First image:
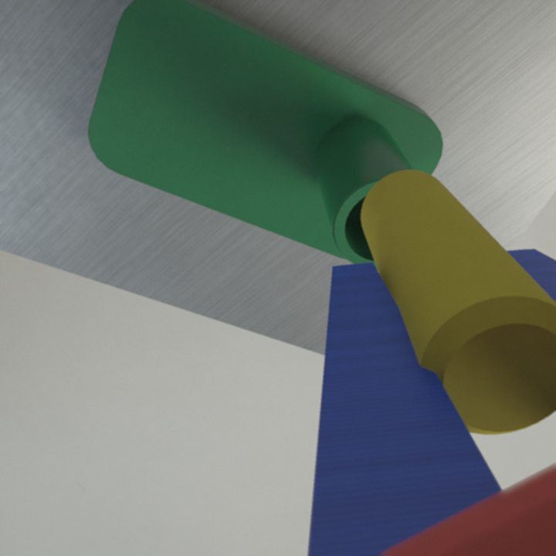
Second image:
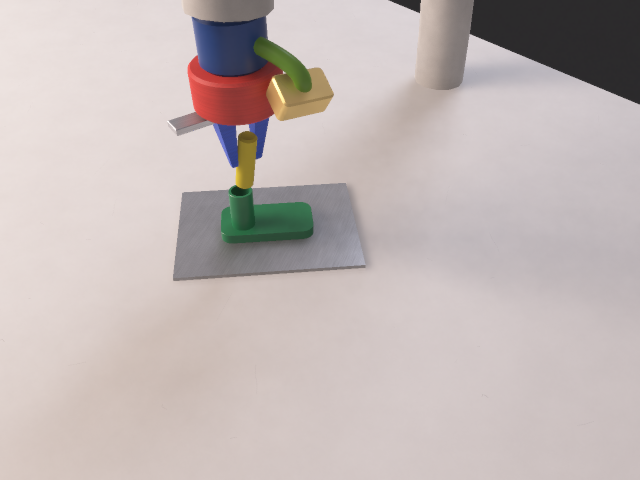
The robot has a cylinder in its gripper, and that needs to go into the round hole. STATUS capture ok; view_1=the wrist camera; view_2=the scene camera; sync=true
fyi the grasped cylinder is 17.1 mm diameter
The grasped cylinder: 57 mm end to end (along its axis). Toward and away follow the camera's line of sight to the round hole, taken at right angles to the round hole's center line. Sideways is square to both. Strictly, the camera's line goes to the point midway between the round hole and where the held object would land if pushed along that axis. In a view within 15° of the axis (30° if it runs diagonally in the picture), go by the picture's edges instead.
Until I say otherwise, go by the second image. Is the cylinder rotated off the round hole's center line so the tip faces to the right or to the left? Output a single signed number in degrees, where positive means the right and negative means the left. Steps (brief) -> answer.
Tip at (244,184)
50 mm back along its center line: (247,141)
If it were straight, that would be at (240,138)
The difference has a component of 6.8 px to the right
At about 1.13 px/mm, that's 6.8 / 1.13 = 6.0 mm
Its back end leans asin(6.0 / 50) = 7° that way, so its tip points to the left
So: -7
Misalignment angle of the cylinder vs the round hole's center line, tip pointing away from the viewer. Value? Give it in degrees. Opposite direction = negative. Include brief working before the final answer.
If it were straight, the cylinder would be seen about 55° from end-on
It's seen about 49° from end-on
Its back end leans 55 - 49 = 6° toward the viewer, so its tip points away from the viewer
So: +6
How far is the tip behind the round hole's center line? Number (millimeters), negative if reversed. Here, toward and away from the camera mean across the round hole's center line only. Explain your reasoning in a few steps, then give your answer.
The second image: tip at (244,184), round hole at (240,190)
The first image: tip at (404,211), round hole at (385,226)
Let g be the gap along the axis, d the offset away from the second image's camera, and s the offset to the right in the second image
s ≈ 4.3 mm
In the second image it looks 5.7 mm out along the axis: 0.82 g + 0.57 d = 5.7
In the first image it looks 4.5 mm across the axis (right is positive): -0.75 d - 0.67 s = 4.5
Solving: g = 13.8 mm, d = -9.8 mm
So: -9.8
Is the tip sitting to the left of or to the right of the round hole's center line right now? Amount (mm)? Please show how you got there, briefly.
Tip at (244,184), round hole at (240,190)
Gap along the axis ≈ 13.9 mm
Pushed straight in, it lands at (245,196)
Its miss has a component of 4.5 px to the right
Scale that way ≈ 1.04 px/mm
Offset = 4.5 / 1.04 = 4.3 mm
So: Right, 4.3 mm
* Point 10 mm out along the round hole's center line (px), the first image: (395,249)
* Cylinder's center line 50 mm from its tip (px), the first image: (486,345)
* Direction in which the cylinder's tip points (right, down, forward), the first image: [0.01, -0.40, 0.92]
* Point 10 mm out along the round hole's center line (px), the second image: (239,182)
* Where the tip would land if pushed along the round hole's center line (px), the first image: (388,181)
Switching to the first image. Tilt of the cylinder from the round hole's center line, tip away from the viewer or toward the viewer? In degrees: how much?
Away, 10°
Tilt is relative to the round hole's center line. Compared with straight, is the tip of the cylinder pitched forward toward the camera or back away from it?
The tip is pitched back away from the camera.
